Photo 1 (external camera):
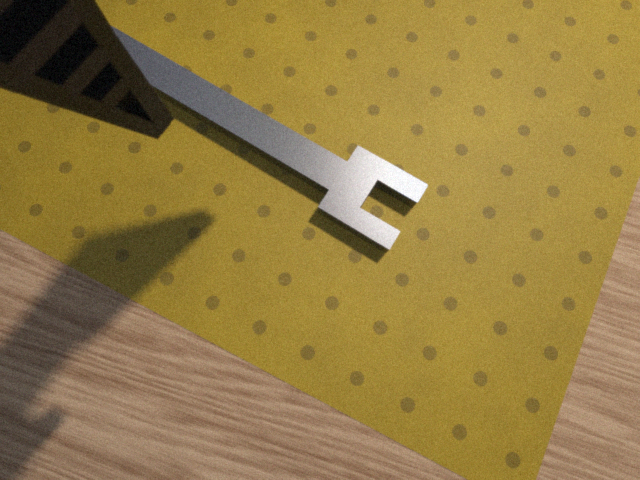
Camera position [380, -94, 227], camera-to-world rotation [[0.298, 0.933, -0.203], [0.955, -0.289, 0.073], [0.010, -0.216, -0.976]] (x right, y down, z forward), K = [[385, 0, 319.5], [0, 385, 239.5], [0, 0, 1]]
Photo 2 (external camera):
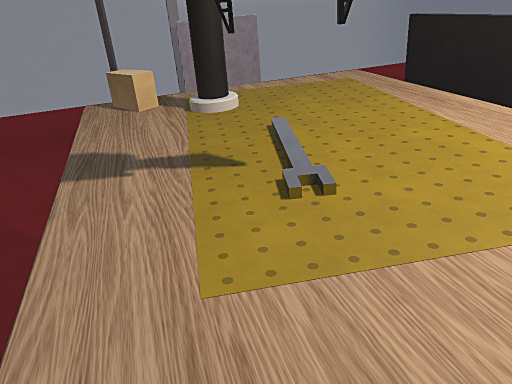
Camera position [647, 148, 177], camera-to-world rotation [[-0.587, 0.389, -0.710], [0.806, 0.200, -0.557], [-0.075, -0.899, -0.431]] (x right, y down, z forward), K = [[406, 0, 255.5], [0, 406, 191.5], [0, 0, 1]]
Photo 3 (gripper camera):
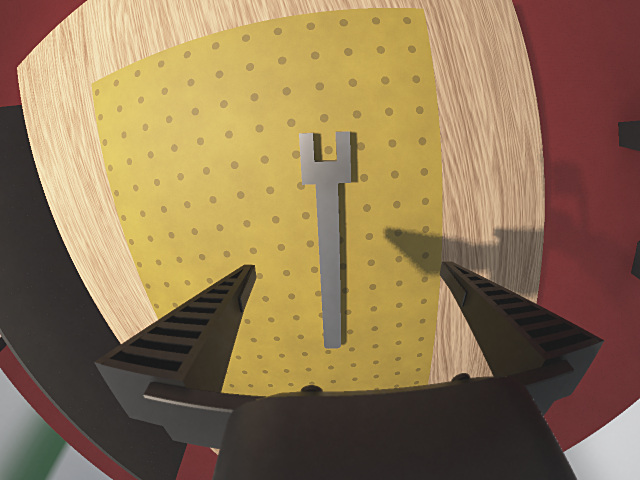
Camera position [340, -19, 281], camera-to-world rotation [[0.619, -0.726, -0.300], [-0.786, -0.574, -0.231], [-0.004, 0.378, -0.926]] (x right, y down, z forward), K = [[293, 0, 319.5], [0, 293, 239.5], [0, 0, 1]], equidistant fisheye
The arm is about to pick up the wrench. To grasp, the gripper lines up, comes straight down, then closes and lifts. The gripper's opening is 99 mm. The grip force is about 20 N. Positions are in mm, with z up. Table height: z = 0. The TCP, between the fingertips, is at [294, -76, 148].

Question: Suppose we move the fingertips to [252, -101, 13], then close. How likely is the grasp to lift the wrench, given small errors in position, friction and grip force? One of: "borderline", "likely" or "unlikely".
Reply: borderline

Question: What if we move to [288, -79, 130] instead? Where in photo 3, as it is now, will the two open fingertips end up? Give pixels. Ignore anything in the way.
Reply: [262, 266] and [427, 264]

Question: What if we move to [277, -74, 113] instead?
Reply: [252, 261] and [402, 259]

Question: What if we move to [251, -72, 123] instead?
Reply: [225, 293] and [375, 293]

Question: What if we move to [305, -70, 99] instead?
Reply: [273, 219] and [420, 218]
